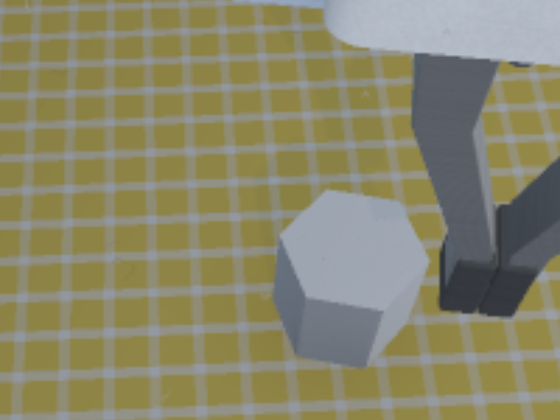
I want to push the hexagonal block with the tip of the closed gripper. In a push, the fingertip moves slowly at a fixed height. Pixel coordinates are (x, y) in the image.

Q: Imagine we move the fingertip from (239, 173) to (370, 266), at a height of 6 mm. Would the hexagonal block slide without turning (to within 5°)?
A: No
